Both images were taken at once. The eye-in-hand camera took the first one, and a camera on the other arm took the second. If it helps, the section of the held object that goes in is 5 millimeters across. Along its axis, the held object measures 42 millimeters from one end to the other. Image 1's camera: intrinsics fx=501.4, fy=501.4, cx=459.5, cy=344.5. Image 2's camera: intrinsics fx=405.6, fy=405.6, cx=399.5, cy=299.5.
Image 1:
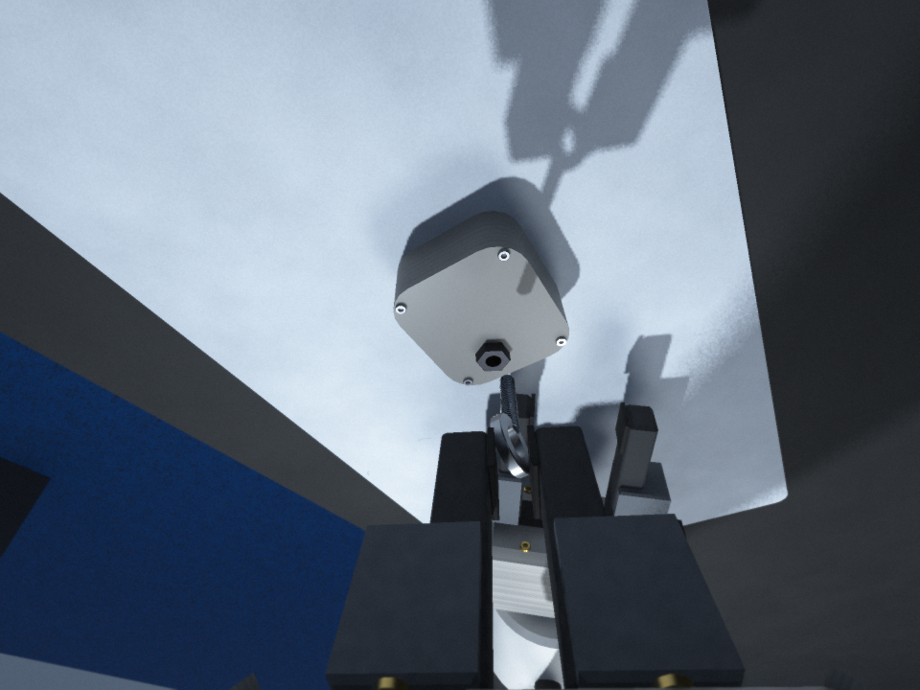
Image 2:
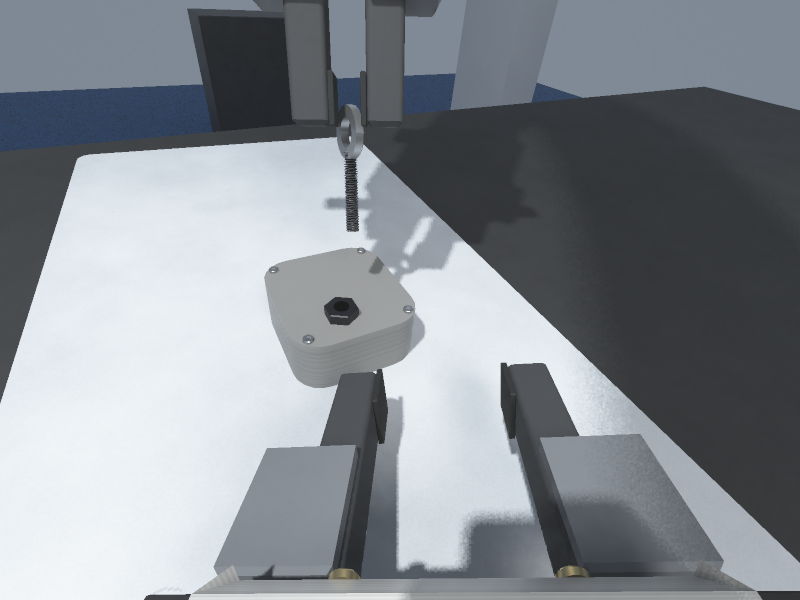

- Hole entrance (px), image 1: (493, 361)
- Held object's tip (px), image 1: (507, 380)
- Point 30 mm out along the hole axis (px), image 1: (500, 424)
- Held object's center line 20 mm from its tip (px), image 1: (509, 415)
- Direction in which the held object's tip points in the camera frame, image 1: [0.05, -0.44, 0.90]
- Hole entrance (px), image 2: (341, 306)
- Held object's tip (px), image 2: (352, 230)
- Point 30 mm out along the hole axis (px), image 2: (340, 238)
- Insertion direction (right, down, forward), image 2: [-0.08, 0.77, 0.64]
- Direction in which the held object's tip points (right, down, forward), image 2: [-0.02, 0.93, 0.37]
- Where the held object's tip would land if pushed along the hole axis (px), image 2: (352, 282)
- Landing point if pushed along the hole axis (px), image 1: (500, 330)
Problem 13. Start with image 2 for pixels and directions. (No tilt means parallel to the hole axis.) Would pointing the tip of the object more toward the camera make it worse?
Yes
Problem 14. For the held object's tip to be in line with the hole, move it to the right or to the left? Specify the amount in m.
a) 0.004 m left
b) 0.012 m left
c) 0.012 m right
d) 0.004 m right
a
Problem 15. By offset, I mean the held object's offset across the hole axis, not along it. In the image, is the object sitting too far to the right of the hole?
Yes
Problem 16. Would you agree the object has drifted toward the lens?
No
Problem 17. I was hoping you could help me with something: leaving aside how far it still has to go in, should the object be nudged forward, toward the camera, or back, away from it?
forward
